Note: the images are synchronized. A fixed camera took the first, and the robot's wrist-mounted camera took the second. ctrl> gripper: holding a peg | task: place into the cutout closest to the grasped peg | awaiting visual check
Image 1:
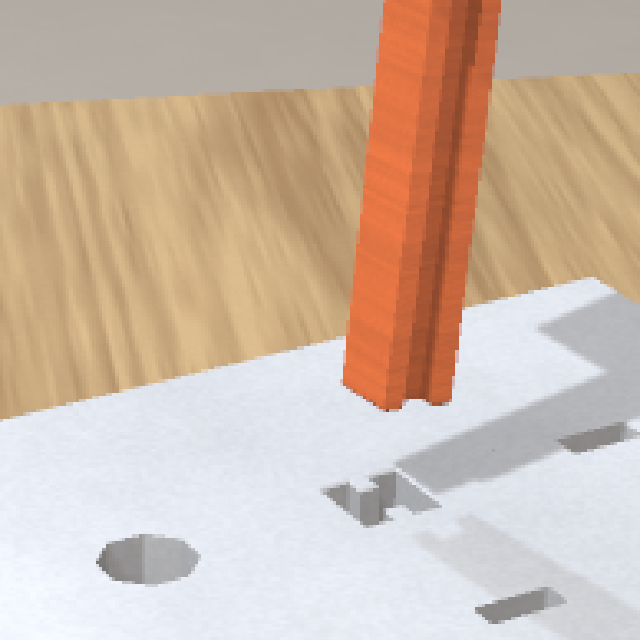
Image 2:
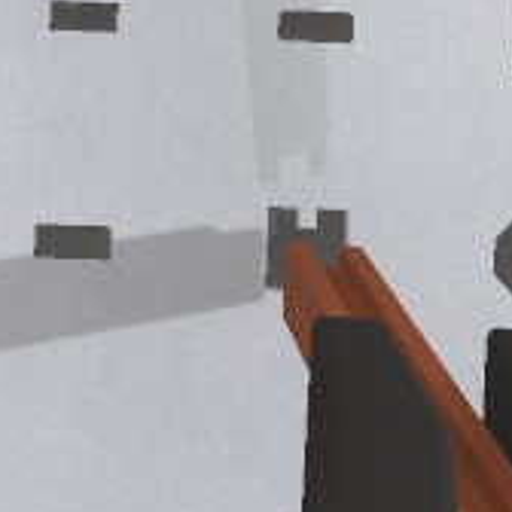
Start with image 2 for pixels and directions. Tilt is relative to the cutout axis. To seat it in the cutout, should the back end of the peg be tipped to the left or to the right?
right
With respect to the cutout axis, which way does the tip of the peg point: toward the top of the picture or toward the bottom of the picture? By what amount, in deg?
3° up
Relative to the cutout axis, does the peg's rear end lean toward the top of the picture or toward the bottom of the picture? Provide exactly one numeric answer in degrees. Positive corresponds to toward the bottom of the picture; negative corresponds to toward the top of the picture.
3
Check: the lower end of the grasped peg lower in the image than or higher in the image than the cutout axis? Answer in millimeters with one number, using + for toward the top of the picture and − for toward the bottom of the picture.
0
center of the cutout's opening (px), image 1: (381, 496)
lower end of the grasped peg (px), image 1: (395, 396)
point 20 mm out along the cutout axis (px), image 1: (388, 291)
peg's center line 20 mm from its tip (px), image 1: (421, 176)
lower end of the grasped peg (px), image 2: (321, 280)
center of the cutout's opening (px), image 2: (306, 249)
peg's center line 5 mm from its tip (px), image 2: (331, 297)
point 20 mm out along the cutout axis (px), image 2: (374, 306)
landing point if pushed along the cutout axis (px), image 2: (292, 255)
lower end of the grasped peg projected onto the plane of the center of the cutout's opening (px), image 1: (392, 490)
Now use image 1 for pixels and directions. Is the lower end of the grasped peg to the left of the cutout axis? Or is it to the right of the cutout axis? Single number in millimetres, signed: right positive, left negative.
1
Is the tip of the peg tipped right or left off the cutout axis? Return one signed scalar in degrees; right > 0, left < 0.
-5
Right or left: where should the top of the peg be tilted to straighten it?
left
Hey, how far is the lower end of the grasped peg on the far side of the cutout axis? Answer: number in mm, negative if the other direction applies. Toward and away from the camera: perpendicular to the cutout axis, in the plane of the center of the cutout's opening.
1
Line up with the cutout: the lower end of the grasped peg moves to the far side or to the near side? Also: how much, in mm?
1 mm to the near side
